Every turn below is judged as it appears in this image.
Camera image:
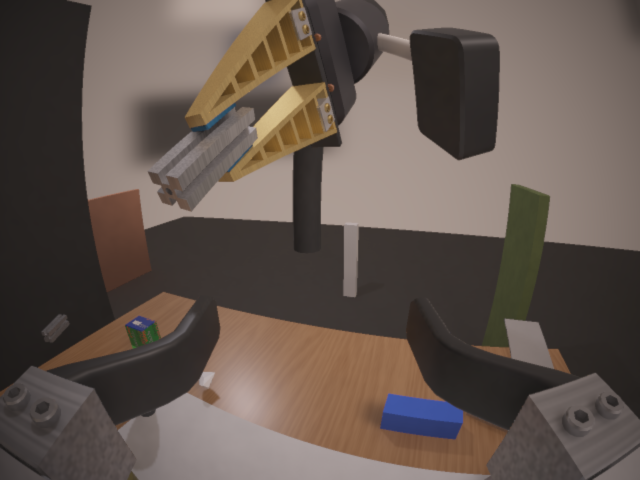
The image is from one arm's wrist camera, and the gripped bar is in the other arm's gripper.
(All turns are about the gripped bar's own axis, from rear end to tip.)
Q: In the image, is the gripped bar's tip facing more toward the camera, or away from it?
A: Toward
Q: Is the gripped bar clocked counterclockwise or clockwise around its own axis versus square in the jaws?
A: Clockwise
